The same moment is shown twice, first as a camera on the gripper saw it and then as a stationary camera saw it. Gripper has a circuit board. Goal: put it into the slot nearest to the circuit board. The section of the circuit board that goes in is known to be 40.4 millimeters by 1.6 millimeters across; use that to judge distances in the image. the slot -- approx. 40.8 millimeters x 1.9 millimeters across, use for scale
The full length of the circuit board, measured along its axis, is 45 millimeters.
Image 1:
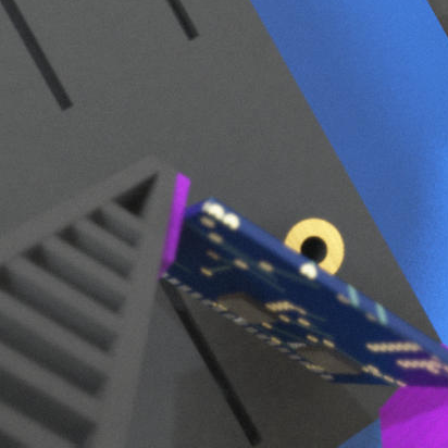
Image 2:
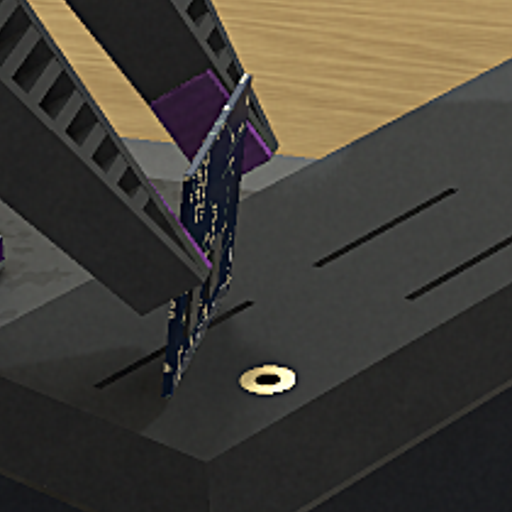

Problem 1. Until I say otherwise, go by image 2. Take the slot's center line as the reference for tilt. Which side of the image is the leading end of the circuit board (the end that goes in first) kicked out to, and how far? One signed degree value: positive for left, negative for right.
9°
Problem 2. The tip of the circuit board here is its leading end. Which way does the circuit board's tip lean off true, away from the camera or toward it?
Away
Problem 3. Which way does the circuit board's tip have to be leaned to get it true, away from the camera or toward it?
Toward
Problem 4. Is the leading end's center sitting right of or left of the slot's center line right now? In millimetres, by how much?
right, 4 mm
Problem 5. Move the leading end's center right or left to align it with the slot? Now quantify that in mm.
left, 4 mm
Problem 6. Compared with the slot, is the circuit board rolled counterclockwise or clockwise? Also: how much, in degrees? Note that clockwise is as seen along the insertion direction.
counterclockwise, 28 degrees
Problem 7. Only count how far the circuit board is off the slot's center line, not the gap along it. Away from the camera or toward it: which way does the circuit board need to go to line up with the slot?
away
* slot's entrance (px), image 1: (192, 327)
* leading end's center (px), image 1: (226, 311)
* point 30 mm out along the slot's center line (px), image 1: (239, 353)
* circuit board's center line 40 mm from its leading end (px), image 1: (337, 297)
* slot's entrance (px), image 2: (175, 343)
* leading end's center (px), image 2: (195, 341)
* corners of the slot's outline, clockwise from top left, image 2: (92, 385), (247, 300), (255, 303), (100, 389)
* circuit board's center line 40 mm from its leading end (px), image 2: (216, 146)
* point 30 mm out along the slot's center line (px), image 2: (164, 193)
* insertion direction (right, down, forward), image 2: [0.09, 0.91, 0.41]
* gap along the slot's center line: 2 mm
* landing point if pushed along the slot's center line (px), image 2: (196, 352)
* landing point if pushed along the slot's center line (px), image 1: (222, 309)
